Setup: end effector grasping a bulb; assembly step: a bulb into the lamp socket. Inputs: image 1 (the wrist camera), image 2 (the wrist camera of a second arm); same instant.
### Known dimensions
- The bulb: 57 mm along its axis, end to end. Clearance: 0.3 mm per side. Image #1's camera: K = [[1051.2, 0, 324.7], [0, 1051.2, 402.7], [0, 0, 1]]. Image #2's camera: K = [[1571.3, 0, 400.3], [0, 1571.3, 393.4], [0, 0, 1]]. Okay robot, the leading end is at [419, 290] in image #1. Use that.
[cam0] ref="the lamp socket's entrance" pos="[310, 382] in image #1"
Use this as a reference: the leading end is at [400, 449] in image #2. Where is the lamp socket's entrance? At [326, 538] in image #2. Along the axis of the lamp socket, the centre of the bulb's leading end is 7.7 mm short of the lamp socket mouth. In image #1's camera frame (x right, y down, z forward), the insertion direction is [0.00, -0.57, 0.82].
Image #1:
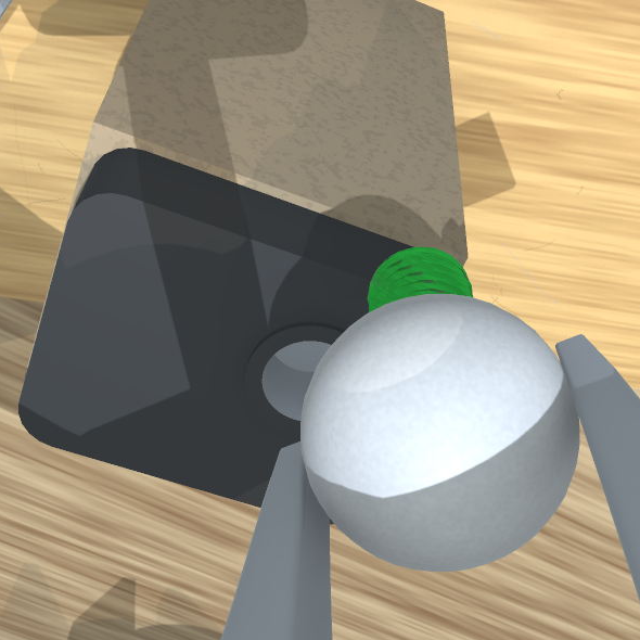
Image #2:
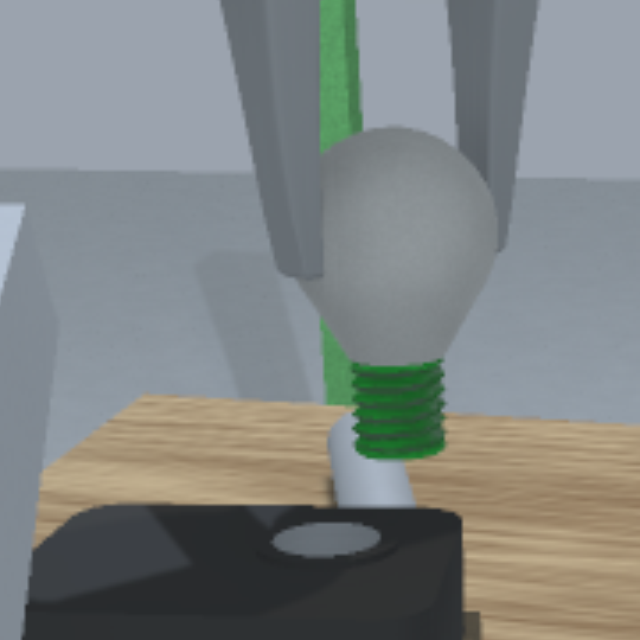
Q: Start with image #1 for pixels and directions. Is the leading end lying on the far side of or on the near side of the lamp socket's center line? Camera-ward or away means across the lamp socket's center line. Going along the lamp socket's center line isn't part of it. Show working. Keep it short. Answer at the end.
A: Image #1: leading end at [419, 290], lamp socket at [310, 382]
Image #2: leading end at [400, 449], lamp socket at [326, 538]
Let g be the gap along the axis, d the offset away from image #1's camera, and s the offset to the right in image #1
s ≈ 19.4 mm
In image #1 it looks -15.3 mm out along the axis: 0.56 g + 0.83 d - 0.08 s = -15.3
In image #2 it looks 15.3 mm out along the axis: 0.95 g - 0.3 d + 0.07 s = 15.3
Solving: g = 7.8 mm, d = -21.8 mm
So: near side
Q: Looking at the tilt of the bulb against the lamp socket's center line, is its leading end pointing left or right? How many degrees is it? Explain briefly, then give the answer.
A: Leading end at [419, 290]
50 mm back along its center line: [445, 488]
If it were straight, that would be at [448, 486]
The difference has a component of 3.1 px left
At about 8.11 px/mm, that's 3.1 / 8.11 = 0.4 mm
Its tail end leans asin(0.4 / 50) = 0° that way
So: 0 degrees
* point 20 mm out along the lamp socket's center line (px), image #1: [309, 449]
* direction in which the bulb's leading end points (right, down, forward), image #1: [0.01, -0.58, 0.82]
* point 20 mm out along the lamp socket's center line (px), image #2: [321, 419]
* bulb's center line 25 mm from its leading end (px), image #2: [395, 311]
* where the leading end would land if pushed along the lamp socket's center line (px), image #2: [401, 490]
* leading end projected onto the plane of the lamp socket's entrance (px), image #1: [416, 268]
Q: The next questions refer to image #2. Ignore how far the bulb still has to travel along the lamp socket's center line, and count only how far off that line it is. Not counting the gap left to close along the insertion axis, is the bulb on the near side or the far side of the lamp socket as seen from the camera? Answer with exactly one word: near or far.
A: far
